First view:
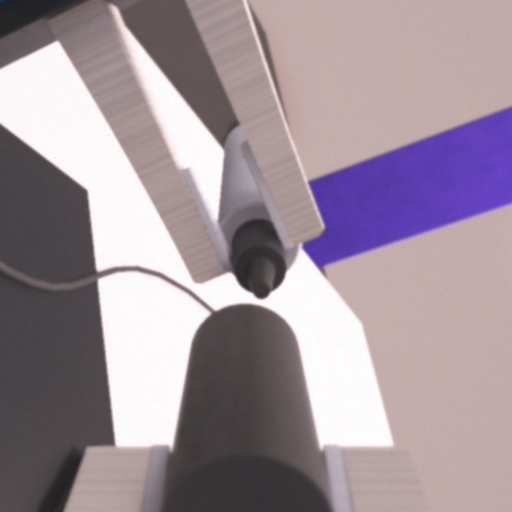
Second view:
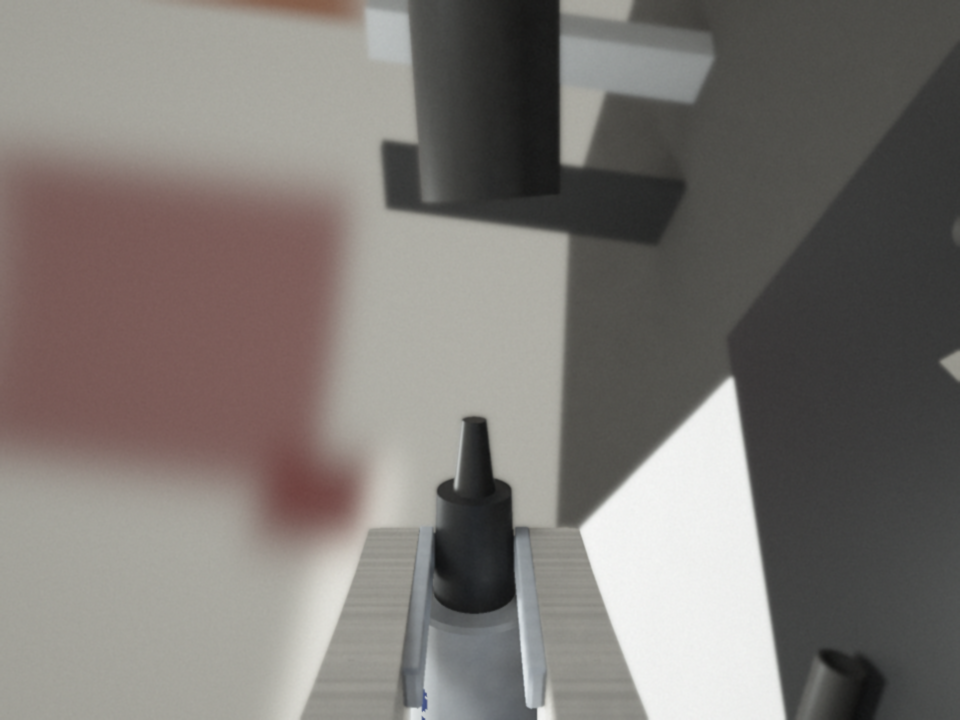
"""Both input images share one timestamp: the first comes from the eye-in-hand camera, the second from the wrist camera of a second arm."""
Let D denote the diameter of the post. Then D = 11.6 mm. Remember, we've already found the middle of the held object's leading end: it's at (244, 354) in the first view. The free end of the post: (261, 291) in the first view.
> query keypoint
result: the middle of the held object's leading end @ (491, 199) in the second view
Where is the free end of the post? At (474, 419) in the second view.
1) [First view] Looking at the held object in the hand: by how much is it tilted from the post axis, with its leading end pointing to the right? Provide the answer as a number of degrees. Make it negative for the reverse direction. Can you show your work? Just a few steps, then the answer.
Leading end at (244, 354)
30 mm back along its center line: (246, 459)
If it were straight, that would be at (246, 488)
The difference has a component of 1.4 px to the right
At about 9.15 px/mm, that's 1.4 / 9.15 = 0.2 mm
Its back end leans asin(0.2 / 30) = 0° that way
Answer: 0
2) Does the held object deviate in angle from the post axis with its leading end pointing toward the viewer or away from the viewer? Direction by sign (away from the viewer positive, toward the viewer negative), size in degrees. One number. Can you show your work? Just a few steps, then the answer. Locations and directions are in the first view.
Leading end at (244, 354)
30 mm back along its center line: (246, 459)
If it were straight, that would be at (246, 488)
The difference has a component of 27.6 px toward the viewer
At about 7.58 px/mm, that's 27.6 / 7.58 = 3.6 mm
Its back end leans asin(3.6 / 30) = 7° that way, so its leading end points away from the viewer
Answer: 7
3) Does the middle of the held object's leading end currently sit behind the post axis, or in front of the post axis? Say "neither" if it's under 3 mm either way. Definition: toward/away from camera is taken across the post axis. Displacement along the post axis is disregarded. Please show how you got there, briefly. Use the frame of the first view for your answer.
The first view: leading end at (244, 354), post at (261, 291)
The second view: leading end at (491, 199), post at (474, 419)
Let g be the gap along the axis, d the offset away from the first view's camera, and s the offset to the right in the first view
s ≈ -3.1 mm
In the first view it looks 9.2 mm out along the axis: 0.41 g + 0.91 d + 0.03 s = 9.2
In the second view it looks 25.8 mm out along the axis: 0.96 g + 0.26 d + 0.11 s = 25.8
Solving: g = 27.9 mm, d = -2.3 mm
Answer: neither
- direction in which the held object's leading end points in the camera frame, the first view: [0.02, -0.24, 0.97]
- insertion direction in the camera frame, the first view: [0.02, -0.35, 0.94]
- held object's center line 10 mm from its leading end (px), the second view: (487, 107)
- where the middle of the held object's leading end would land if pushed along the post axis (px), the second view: (489, 427)
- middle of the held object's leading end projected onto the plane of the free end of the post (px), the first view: (244, 280)
